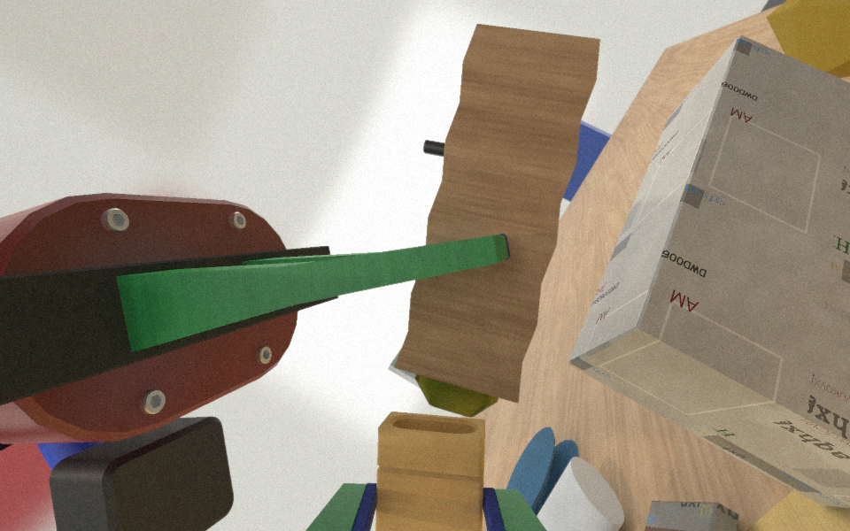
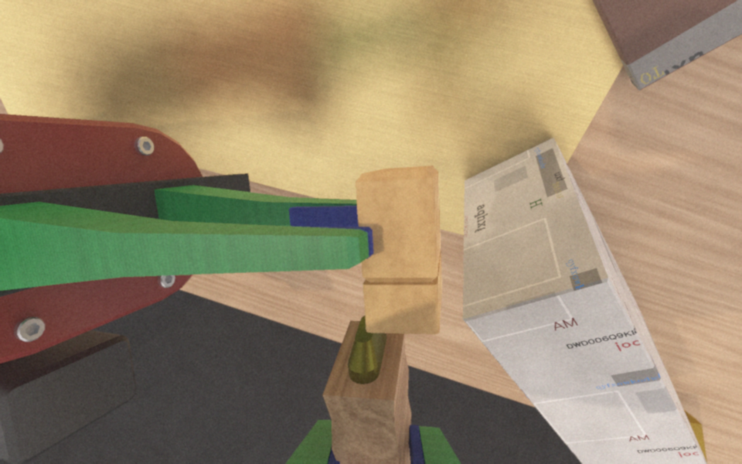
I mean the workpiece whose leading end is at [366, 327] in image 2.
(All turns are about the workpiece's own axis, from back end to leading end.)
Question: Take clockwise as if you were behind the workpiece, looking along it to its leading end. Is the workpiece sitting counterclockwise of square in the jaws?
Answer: yes
